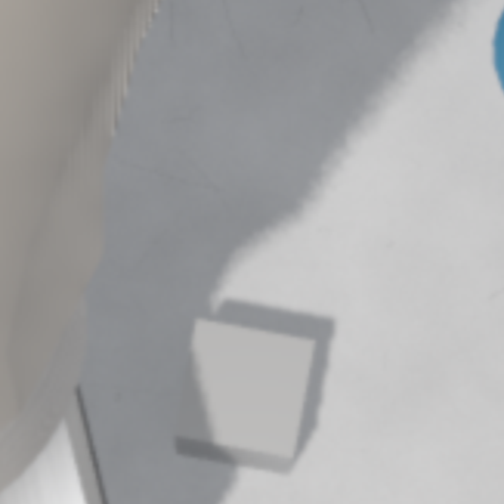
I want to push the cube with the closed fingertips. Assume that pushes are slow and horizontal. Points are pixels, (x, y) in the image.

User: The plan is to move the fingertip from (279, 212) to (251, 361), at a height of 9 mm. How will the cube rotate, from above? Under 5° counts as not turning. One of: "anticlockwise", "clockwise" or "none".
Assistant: none
